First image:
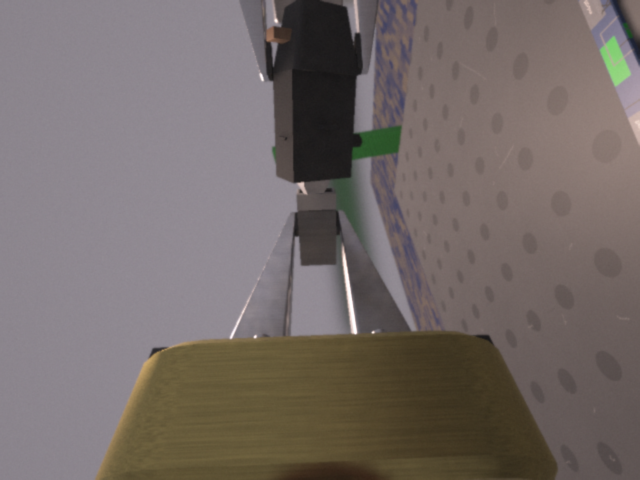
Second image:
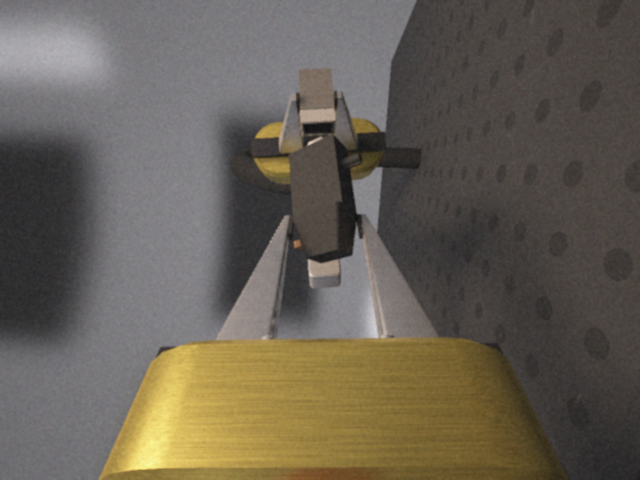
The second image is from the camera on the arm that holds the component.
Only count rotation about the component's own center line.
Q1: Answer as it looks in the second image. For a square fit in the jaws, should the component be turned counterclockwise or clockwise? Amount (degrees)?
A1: 30° clockwise
